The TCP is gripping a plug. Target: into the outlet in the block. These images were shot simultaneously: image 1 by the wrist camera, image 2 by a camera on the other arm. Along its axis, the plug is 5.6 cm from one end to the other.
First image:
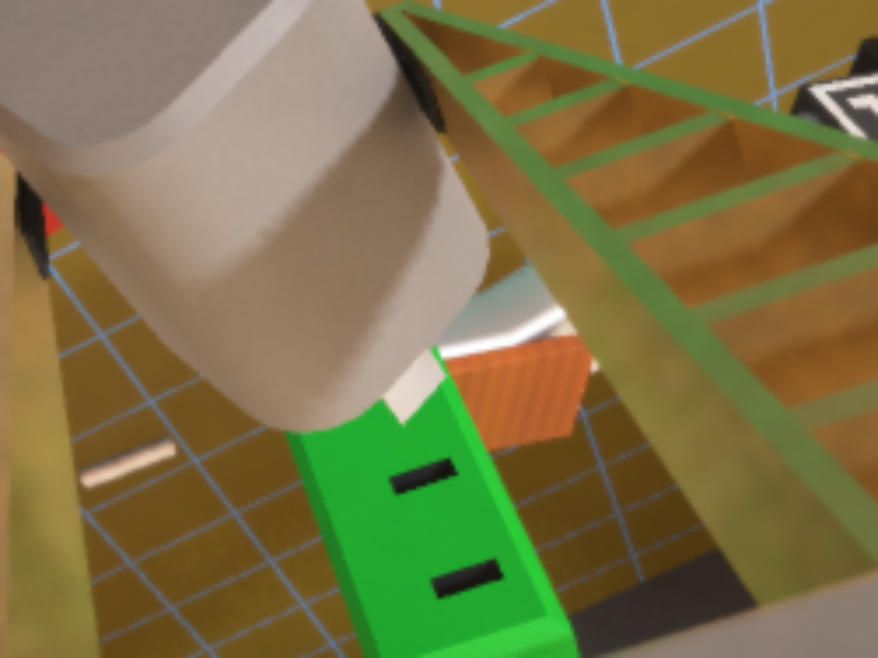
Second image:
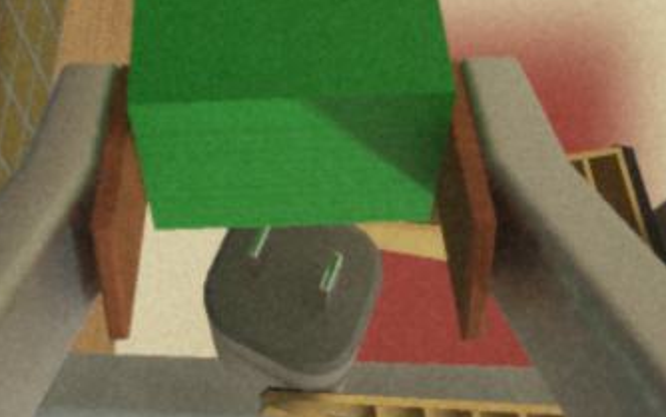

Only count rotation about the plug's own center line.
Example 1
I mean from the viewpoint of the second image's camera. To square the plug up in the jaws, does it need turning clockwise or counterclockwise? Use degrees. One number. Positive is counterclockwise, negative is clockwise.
27
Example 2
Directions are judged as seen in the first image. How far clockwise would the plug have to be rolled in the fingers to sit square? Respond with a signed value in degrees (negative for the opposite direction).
27
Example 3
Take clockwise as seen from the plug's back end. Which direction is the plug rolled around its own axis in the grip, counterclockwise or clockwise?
counterclockwise
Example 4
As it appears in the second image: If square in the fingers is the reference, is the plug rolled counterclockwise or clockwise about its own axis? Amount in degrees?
clockwise, 27°
